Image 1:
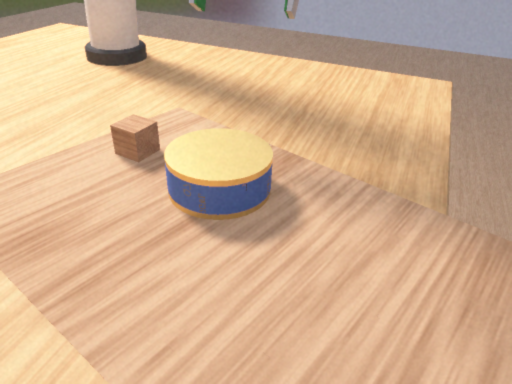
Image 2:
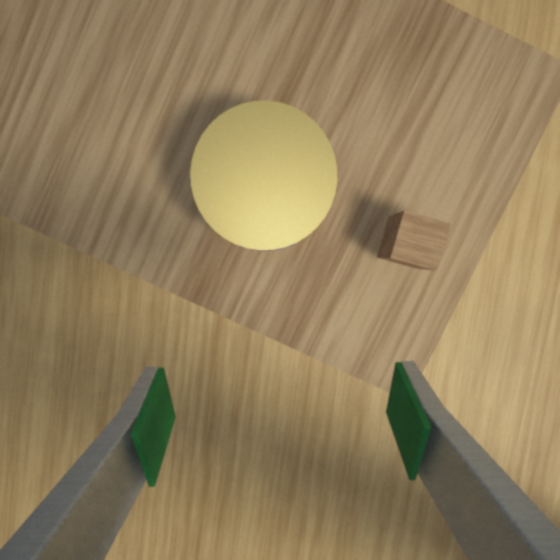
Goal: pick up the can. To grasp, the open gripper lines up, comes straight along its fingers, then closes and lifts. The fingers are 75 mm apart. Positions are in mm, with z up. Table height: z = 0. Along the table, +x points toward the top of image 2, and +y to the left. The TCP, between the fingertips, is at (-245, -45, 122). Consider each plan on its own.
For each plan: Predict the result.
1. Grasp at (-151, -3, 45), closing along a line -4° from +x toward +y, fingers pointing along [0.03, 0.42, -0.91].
The fingers miss it, and close on air.
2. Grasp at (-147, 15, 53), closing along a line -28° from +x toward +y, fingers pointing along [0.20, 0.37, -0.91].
The fingers miss it, and close on air.
